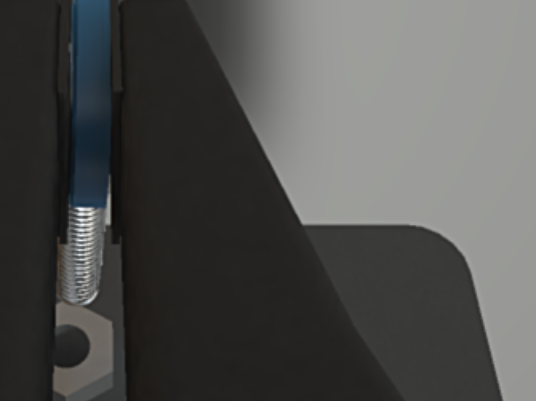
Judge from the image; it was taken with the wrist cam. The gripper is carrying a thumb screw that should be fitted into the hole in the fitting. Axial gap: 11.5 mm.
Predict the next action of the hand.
Tilt the thumb screw's rear end 7° farther from the camera, pivoting on its leading end. Move the thumb screw 1.3 mm left and 0.8 mm closer to the camera. Then slide it straight in.

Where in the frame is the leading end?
[76, 286]

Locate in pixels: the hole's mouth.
[66, 346]

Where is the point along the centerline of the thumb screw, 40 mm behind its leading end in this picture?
[89, 86]

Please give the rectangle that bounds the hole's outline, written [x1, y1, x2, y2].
[42, 324, 90, 368]

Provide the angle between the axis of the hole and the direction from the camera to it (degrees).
29°

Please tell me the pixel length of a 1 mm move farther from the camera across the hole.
8.0

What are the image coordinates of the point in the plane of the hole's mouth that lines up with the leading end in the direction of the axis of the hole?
[77, 339]

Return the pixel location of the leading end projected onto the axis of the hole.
[65, 292]

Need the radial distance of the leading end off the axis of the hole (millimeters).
1.5 mm

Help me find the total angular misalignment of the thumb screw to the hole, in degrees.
8°
